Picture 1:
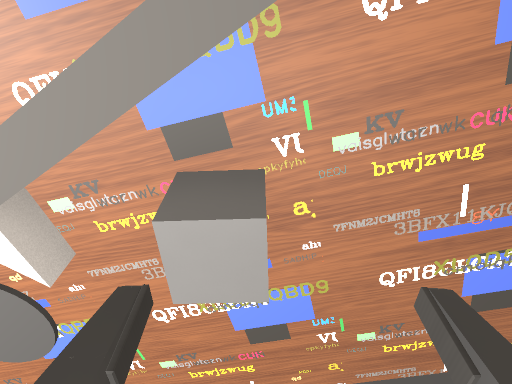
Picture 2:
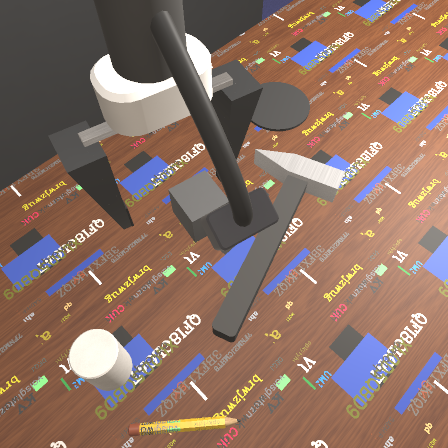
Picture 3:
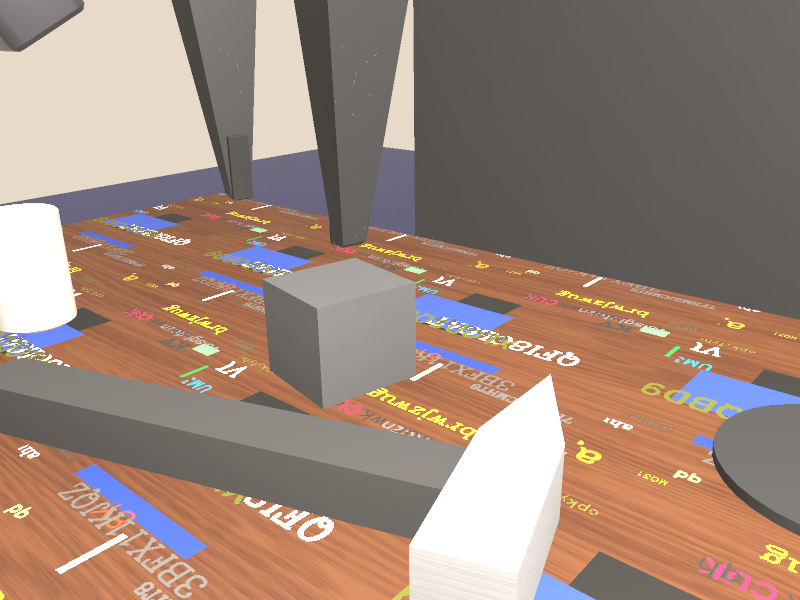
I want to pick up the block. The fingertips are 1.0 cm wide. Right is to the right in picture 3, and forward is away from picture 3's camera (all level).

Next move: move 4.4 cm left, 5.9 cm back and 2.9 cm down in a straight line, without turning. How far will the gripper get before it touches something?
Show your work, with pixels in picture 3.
Path of the gripper's tip: [287, 218] to [158, 328]
Height above the table: 6.9 cm to 4.0 cm
Nothing is in the way.
Answer: All the way
